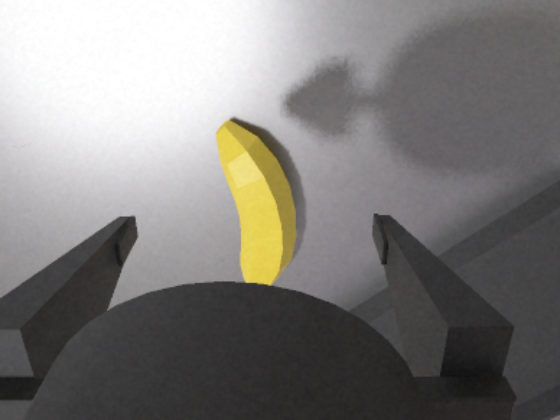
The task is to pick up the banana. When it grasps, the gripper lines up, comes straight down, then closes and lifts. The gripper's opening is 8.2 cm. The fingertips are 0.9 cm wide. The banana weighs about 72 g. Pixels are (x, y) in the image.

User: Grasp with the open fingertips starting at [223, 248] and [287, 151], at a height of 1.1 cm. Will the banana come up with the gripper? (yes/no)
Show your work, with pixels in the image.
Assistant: Way in: clear.
The fingers overlap it by 2.0 cm from their tips.
Width at the pads: 5.6 cm
Once gripped, the pads press on it about 15° from head-on.
Weight: about 72 g
Center of mass: [260, 214], 1.1 cm horizontally from the middle of where it's gripped
The pads can hold that.
Answer: yes
